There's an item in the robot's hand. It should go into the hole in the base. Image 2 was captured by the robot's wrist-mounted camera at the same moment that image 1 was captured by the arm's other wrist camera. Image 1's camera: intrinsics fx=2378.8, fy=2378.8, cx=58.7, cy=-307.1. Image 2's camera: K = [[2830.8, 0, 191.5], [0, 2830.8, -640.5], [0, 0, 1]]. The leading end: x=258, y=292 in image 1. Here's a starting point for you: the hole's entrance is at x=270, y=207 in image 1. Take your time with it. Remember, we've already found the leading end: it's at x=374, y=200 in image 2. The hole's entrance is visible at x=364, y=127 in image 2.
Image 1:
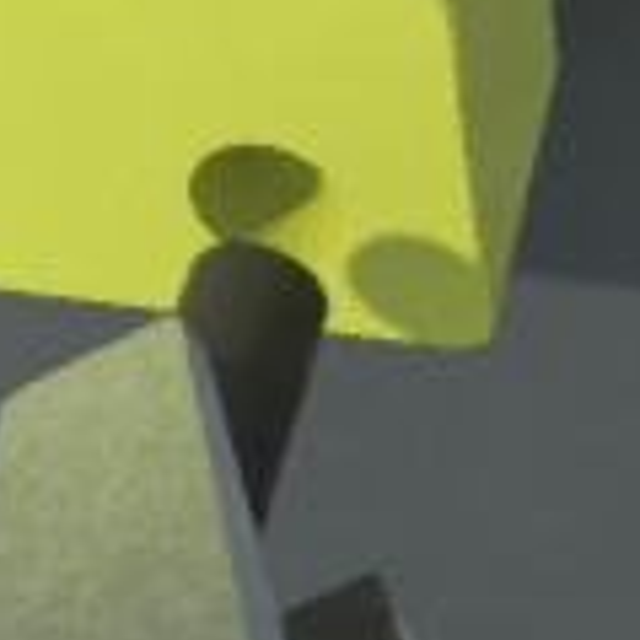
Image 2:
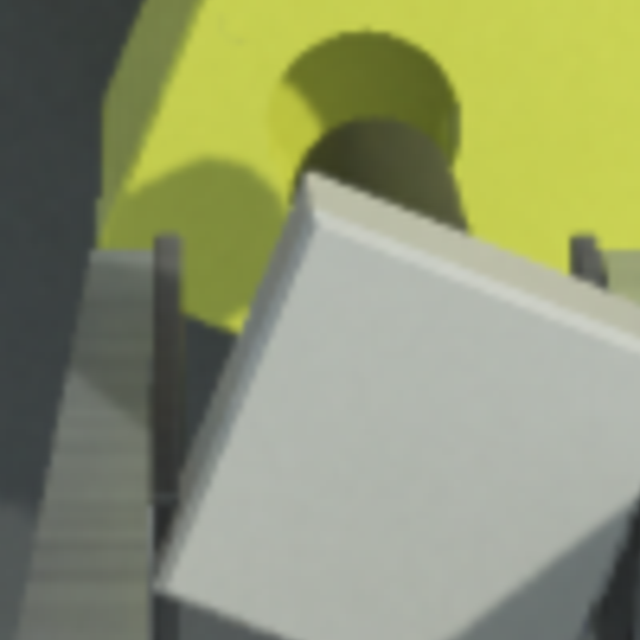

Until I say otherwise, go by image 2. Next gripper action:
Move the item 2 mm to the near side. Then slide it straight in.
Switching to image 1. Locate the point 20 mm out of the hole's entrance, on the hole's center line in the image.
x=191, y=424
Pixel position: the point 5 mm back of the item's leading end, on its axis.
x=239, y=348
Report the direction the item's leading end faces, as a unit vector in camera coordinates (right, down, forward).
[0.32, -0.56, 0.77]
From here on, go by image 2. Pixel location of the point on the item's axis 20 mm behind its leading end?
x=398, y=331
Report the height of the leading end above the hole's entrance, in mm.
9 mm
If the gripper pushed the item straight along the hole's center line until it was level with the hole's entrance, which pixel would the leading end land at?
x=362, y=153
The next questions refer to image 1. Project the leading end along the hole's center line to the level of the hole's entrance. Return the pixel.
x=289, y=204
